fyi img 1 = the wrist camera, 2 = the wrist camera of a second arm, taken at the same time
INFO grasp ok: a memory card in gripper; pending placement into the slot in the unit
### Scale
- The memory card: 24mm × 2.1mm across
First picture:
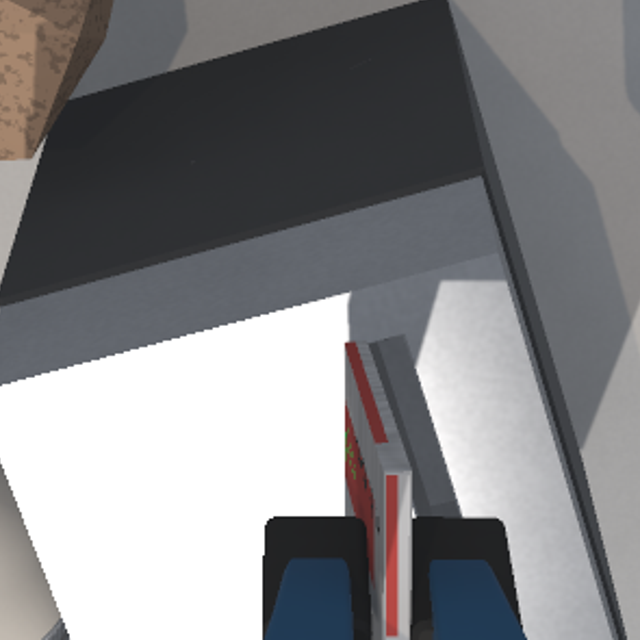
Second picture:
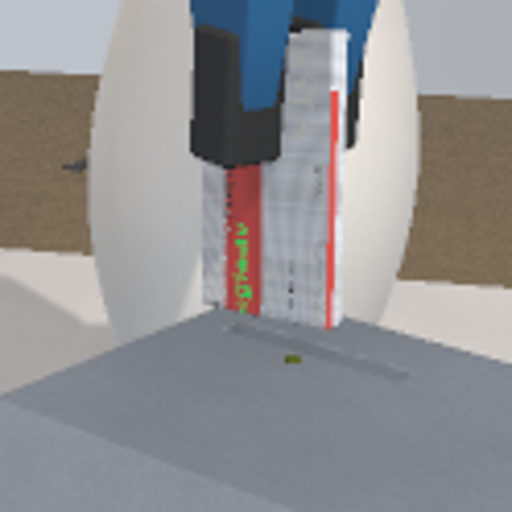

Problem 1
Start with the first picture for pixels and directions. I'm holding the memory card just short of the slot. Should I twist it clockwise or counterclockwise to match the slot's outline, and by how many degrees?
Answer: Counterclockwise, 17 degrees.
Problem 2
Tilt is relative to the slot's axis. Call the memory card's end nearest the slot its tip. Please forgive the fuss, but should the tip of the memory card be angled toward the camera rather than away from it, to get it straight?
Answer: Yes
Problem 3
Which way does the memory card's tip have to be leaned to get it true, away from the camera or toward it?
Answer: Toward
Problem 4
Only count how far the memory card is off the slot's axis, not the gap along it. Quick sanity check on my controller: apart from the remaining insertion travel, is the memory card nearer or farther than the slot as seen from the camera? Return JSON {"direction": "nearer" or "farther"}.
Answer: {"direction": "nearer"}
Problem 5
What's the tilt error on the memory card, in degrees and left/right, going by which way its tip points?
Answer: 5° left
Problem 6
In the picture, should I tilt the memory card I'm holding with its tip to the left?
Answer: No
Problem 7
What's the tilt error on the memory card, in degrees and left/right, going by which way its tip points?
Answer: 5° left
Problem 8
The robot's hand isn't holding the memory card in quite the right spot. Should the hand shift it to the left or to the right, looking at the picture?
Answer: It should shift it to the right.
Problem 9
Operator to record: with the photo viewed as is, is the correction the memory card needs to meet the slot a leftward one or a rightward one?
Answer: Rightward
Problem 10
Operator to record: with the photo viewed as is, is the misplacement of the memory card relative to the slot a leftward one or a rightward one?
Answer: Leftward
